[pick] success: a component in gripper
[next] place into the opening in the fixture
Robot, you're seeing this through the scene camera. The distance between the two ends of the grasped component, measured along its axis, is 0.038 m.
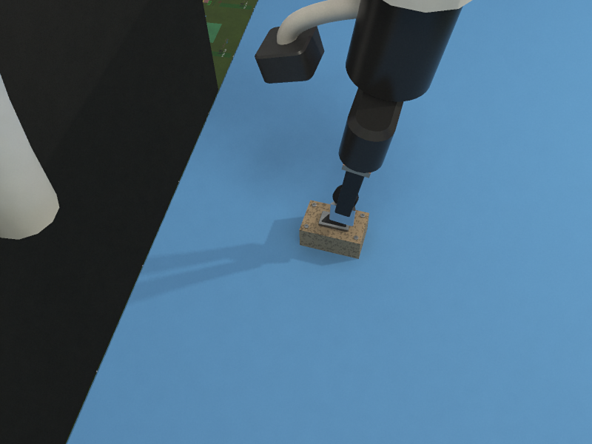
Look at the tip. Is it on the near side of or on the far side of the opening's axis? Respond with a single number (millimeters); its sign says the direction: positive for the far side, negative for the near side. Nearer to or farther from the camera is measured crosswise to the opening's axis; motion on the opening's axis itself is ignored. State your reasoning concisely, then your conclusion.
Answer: Tip at (342,219), opening at (335,220)
Gap along the axis ≈ 11.4 mm
Pushed straight in, it lands at (342,226)
Its miss has a component of 6.5 px to the near side
Scale that way ≈ 0.85 px/mm
Offset = 6.5 / 0.85 = 7.6 mm
Final answer: -7.6
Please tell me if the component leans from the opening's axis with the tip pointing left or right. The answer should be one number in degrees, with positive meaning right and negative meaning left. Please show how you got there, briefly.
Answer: Tip at (342,219)
10 mm back along its center line: (343,211)
If it were straight, that would be at (343,213)
The difference has a component of 0.6 px right
At about 1.09 px/mm, that's 0.6 / 1.09 = 0.6 mm
Its rear end leans asin(0.6 / 10) = 3° that way, so its tip points left
Final answer: -3
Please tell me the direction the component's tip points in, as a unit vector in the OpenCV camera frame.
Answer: [-0.04, 0.76, 0.64]
